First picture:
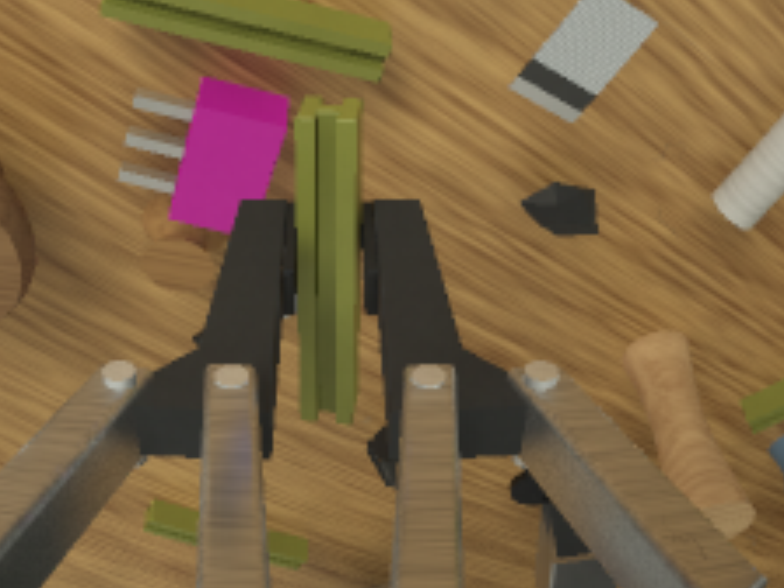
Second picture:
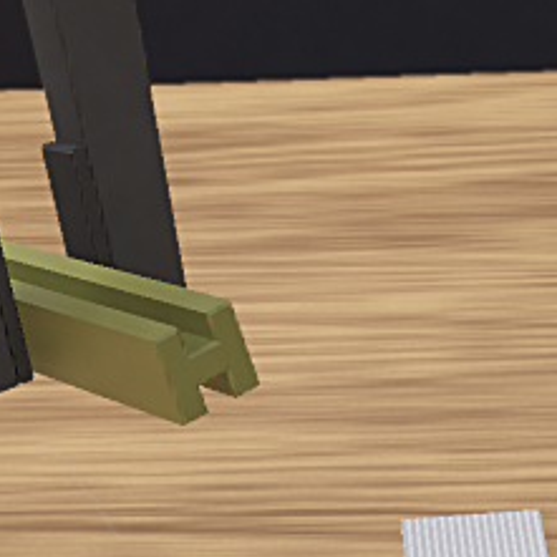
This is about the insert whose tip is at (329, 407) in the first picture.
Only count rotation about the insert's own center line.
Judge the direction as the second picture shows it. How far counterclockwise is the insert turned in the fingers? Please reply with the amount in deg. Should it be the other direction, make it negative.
7.9
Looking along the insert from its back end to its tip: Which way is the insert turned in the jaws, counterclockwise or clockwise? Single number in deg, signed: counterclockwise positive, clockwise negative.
-7.9
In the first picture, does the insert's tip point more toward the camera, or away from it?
away
